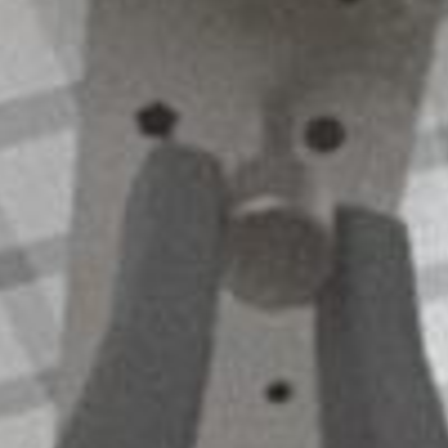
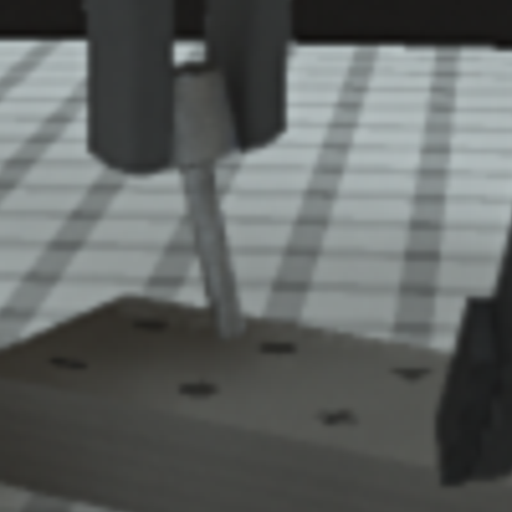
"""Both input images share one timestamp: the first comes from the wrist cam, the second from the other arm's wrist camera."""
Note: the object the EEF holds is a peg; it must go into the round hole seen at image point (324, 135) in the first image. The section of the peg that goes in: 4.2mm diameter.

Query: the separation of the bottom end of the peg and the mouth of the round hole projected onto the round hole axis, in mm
3.0 mm
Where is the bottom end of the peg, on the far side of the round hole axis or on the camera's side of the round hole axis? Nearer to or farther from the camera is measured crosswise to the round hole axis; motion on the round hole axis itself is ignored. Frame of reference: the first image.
camera's side
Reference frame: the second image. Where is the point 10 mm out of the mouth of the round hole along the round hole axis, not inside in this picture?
(277, 274)
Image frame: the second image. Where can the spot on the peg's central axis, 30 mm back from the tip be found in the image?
(183, 109)
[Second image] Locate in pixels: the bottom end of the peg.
(230, 335)
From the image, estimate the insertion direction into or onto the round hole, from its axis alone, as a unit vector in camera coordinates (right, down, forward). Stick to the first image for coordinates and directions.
[-0.04, -0.48, 0.88]
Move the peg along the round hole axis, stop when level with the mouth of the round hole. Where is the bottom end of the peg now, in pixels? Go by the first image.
(273, 107)
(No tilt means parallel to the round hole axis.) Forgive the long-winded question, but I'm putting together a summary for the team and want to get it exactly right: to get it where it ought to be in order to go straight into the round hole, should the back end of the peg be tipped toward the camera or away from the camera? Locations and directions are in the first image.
Away
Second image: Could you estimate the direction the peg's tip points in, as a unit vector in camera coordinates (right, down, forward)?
[0.21, 0.93, 0.28]
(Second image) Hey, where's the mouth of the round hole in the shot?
(276, 348)
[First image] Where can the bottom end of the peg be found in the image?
(274, 121)
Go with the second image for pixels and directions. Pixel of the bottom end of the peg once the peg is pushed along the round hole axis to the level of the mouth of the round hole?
(230, 357)
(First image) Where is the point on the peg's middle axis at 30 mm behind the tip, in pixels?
(272, 236)
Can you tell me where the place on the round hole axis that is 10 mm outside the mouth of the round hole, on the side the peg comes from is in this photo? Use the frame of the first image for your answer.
(331, 184)
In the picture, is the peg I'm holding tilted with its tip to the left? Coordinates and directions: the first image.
No
